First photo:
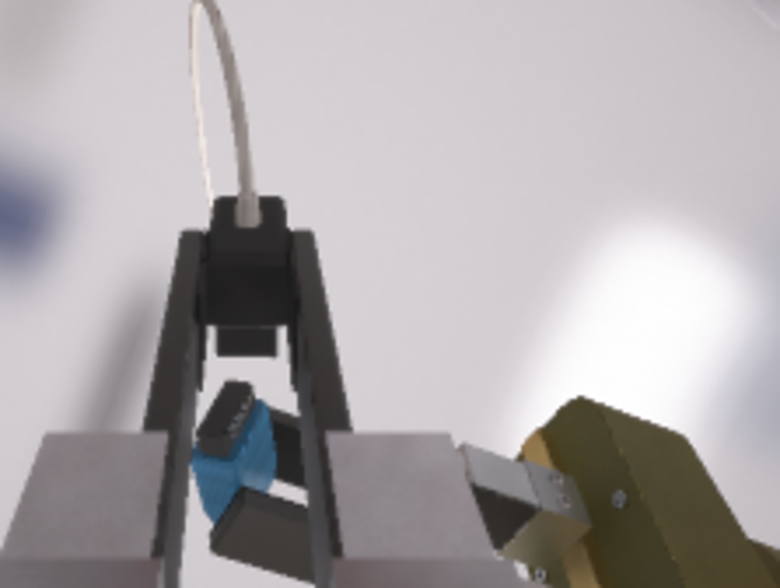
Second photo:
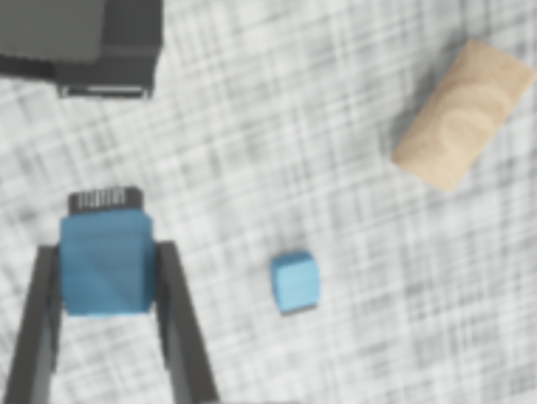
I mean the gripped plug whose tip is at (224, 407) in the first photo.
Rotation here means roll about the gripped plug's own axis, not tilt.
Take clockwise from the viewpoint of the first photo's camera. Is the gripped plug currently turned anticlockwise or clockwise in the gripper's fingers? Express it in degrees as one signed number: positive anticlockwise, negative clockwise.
-21
